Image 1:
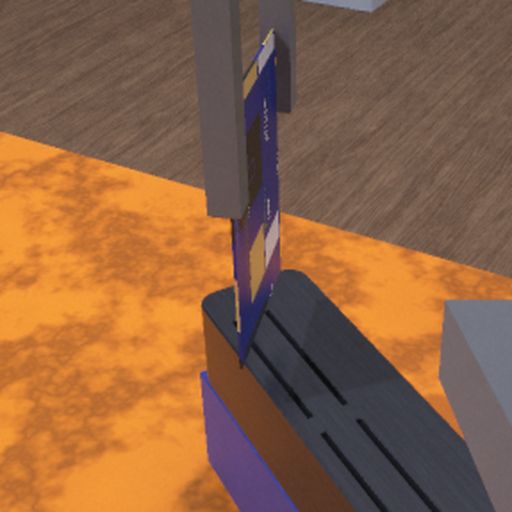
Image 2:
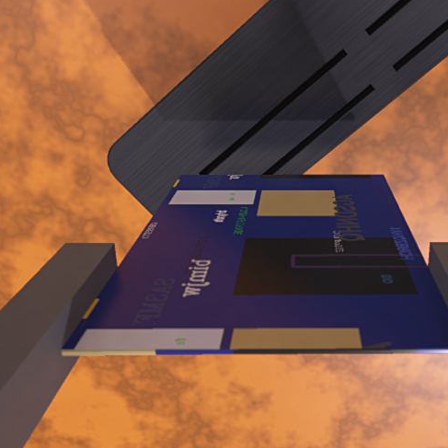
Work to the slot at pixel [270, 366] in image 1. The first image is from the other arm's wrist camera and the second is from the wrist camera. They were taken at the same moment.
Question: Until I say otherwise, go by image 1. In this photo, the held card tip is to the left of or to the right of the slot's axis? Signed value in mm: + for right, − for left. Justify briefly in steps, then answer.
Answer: Tip at (261, 315), slot at (270, 366)
Gap along the axis ≈ 17.4 mm
Pushed straight in, it lands at (263, 356)
Its miss has a component of 6.5 px left
Scale that way ≈ 3.01 px/mm
Offset = 6.5 / 3.01 = 2.2 mm
Answer: -2.2

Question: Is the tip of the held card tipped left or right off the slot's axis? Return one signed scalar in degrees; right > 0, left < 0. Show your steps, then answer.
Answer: Tip at (261, 315)
50 mm back along its center line: (256, 181)
If it were straight, that would be at (256, 181)
The difference has a component of 0.0 px right
At about 3.41 px/mm, that's 0.0 / 3.41 = 0.0 mm
Its back end leans asin(0.0 / 50) = 0° that way
Answer: 0

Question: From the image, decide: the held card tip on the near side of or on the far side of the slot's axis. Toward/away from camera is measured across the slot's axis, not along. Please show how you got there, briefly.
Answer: Image 1: tip at (261, 315), slot at (270, 366)
Image 2: tip at (282, 175), slot at (298, 148)
Let g be the gap along the axis, d the offset away from image 1's camera, and s the offset to the right in image 1
s ≈ -2.2 mm
In image 1 it looks 16.4 mm out along the axis: 0.76 g + 0.65 d = 16.4
In image 2 it looks -4.1 mm across the axis (right is positive): -0.96 d - 0.27 s = -4.1
Solving: g = 17.4 mm, d = 4.9 mm
Answer: Far side

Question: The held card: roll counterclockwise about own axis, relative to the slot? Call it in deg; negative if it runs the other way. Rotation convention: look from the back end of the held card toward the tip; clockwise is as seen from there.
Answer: -40
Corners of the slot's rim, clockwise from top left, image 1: (232, 322), (237, 320), (313, 415), (307, 417)
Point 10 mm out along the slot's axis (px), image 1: (269, 342)
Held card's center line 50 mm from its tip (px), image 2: (275, 248)
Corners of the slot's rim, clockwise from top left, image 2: (227, 203), (369, 85), (373, 90), (232, 207)
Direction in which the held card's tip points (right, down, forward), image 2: [-0.01, -0.37, 0.93]
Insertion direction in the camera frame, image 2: [-0.01, -0.37, 0.93]
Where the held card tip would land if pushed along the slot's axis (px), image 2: (284, 159)

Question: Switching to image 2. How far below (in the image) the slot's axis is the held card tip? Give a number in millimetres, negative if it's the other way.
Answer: 3.3

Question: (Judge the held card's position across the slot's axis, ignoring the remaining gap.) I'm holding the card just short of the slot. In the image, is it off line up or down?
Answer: down
